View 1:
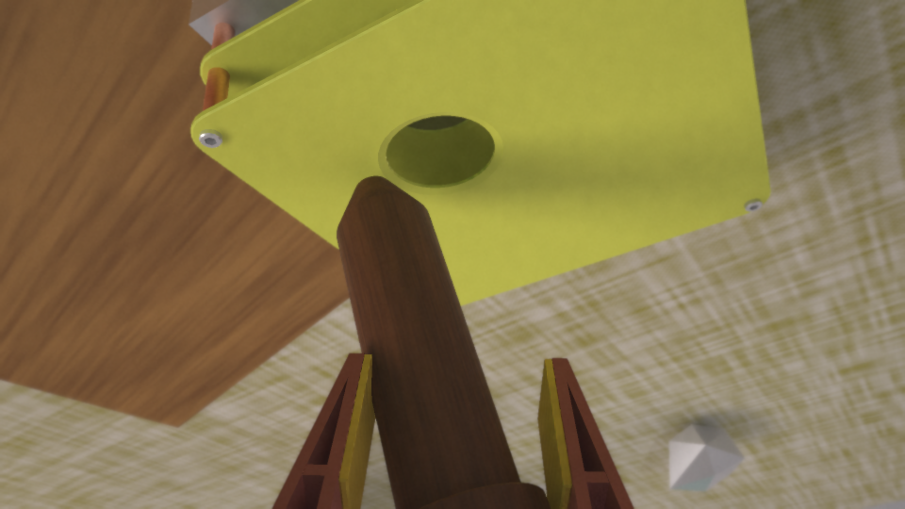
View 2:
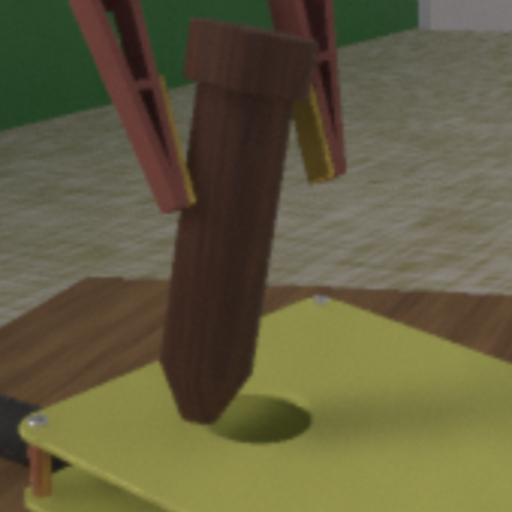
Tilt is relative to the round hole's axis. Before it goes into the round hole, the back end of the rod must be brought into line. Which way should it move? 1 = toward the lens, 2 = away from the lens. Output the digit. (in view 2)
1

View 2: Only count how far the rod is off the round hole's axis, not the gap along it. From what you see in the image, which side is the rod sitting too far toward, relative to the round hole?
The left

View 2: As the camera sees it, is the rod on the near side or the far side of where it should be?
the near side

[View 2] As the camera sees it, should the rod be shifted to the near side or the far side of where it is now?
the far side

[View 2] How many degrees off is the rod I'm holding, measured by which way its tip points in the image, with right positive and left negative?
-7°

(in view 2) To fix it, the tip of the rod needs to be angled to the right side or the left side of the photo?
It needs to be angled to the right side.

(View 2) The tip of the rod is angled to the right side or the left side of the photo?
It is angled to the left side.
